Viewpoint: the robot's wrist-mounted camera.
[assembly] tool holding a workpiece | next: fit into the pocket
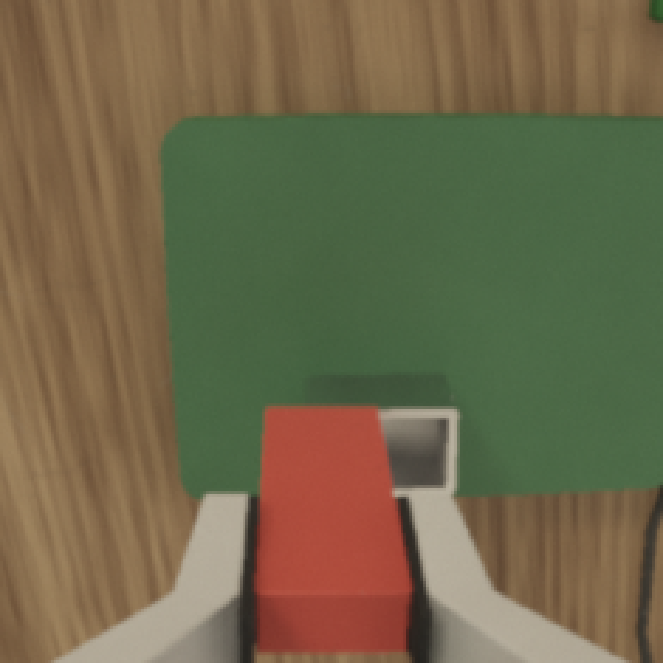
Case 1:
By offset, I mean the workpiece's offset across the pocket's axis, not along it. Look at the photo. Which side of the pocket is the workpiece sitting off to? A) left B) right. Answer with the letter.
A

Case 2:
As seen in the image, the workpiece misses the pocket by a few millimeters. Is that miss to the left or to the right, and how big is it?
To the left, 10.0 mm

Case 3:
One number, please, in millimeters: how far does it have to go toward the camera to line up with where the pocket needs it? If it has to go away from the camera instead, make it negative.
-5.8 mm
